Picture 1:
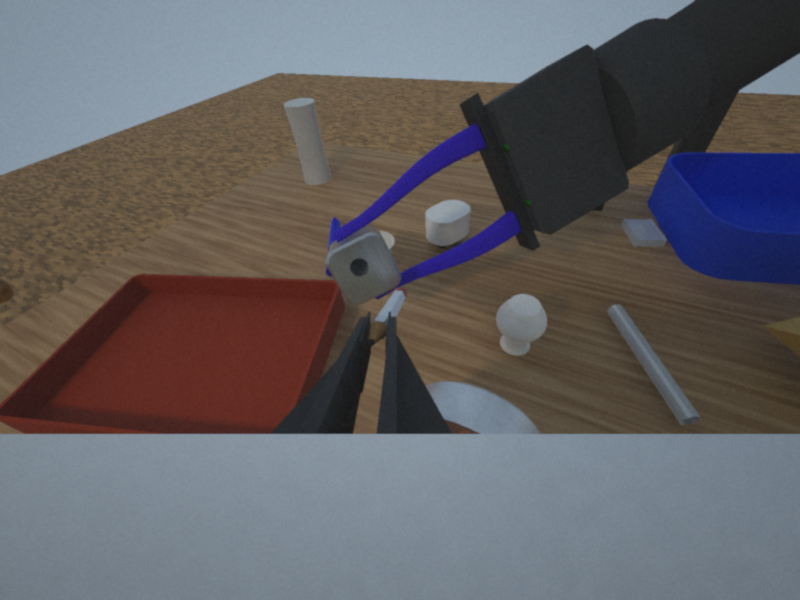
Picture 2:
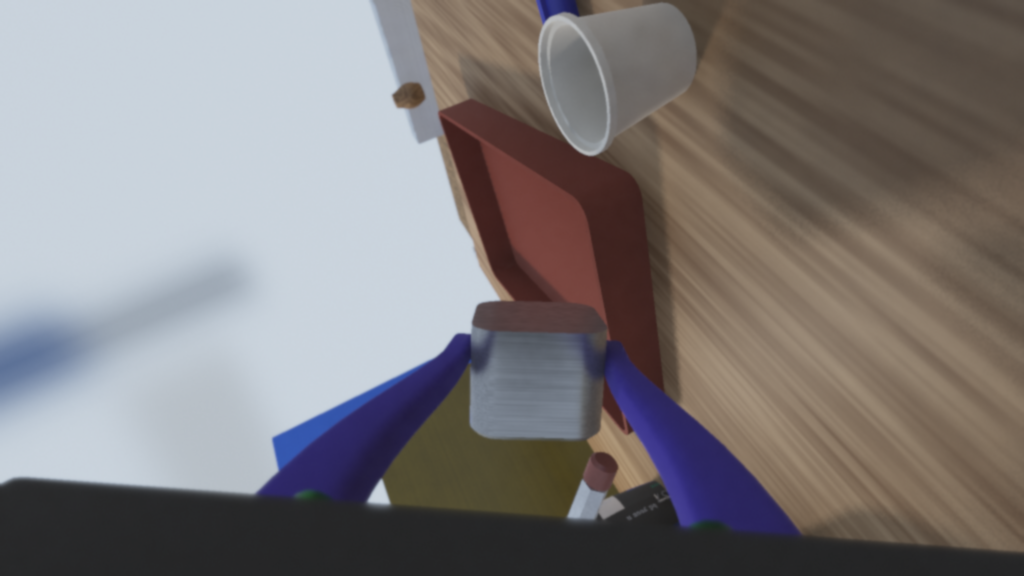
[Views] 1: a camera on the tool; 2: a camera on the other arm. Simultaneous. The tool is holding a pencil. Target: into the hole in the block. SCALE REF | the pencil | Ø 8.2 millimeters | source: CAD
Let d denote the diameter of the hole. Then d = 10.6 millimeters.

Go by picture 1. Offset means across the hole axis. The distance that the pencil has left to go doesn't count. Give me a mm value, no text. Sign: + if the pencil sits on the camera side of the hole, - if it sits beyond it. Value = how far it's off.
-19.8
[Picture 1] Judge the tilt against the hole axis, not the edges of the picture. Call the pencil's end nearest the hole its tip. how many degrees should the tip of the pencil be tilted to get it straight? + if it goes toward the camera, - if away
+11°
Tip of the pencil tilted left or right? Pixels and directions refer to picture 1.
Right
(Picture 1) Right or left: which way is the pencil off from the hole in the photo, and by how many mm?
Right, 18.1 mm
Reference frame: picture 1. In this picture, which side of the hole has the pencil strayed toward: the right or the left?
It has strayed toward the right.
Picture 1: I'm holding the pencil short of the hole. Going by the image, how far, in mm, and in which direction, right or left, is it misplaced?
18.1 mm, right
